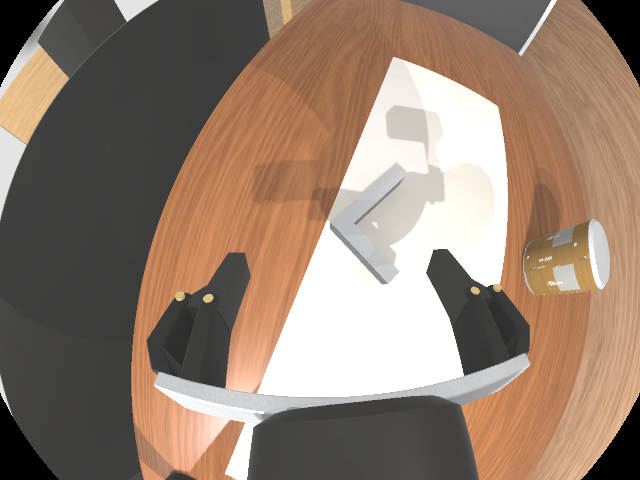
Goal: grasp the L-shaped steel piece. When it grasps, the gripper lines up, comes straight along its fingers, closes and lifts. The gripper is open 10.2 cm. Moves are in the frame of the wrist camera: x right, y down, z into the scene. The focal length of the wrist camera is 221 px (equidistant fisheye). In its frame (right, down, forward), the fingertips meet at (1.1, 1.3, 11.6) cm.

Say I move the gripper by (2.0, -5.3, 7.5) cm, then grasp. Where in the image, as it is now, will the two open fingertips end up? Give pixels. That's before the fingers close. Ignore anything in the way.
(298, 195) and (409, 196)

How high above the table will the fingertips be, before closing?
2.2 cm

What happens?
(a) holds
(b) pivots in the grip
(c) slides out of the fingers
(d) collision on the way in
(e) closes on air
c
